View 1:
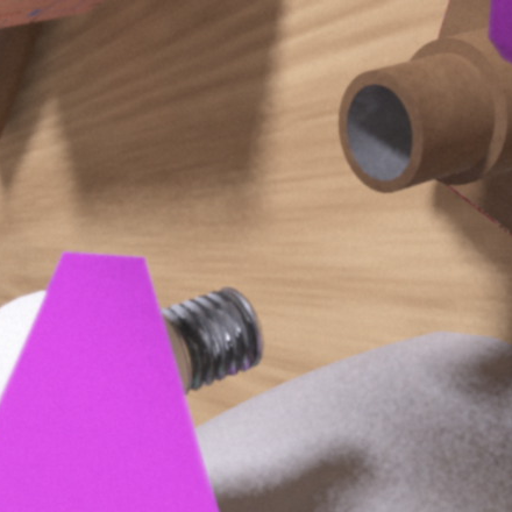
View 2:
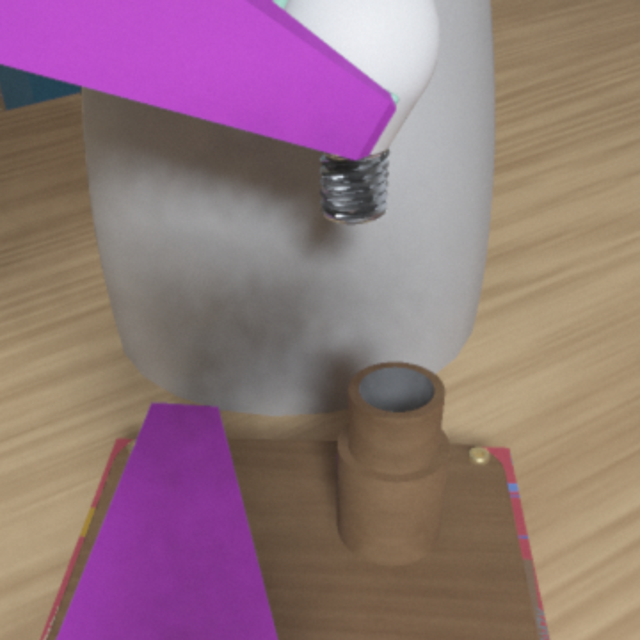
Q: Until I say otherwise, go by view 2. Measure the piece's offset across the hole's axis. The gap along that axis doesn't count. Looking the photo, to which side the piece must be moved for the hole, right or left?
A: Right
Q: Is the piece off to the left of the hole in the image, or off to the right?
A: It's off to the left.
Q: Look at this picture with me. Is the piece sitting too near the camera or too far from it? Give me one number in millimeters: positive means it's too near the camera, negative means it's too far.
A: -19.4 mm
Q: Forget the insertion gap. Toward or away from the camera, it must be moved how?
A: Toward the camera
